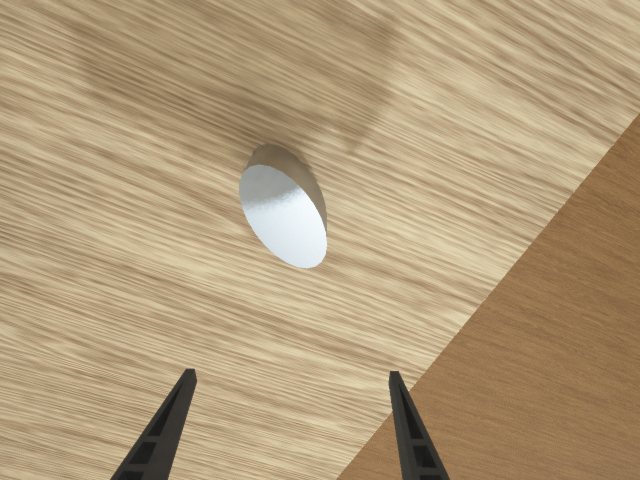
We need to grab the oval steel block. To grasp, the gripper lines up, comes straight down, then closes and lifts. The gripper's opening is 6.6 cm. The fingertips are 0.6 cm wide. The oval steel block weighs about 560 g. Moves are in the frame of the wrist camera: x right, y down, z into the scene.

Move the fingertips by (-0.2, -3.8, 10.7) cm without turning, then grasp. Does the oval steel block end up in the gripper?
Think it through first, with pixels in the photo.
Open fingertips: (246, 253) and (355, 254)
Their height above the table: 2.4 cm
Way in: clear.
The fingers overlap it by 1.2 cm from their tips.
They meet a corner or a slope.
That's too steep for friction to hold.
Answer: No
